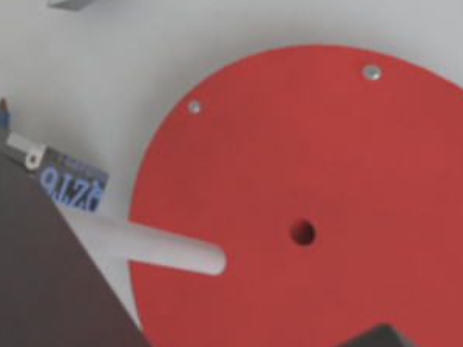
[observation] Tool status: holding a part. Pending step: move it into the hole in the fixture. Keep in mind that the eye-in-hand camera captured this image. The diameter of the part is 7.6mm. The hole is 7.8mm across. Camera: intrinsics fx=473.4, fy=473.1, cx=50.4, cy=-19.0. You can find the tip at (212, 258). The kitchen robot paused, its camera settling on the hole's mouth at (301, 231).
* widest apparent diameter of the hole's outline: 30 px
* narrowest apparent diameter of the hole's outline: 25 px
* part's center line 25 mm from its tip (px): (165, 248)
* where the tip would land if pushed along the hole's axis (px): (247, 271)

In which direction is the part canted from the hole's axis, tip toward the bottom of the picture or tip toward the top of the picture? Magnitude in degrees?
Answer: 3.2° up

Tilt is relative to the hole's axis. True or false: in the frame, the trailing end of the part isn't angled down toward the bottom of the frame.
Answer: False

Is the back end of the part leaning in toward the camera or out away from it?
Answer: toward

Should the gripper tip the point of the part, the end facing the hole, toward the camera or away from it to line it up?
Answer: Toward the camera

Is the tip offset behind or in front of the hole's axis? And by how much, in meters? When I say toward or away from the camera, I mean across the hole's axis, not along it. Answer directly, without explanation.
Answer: 0.0125 m behind
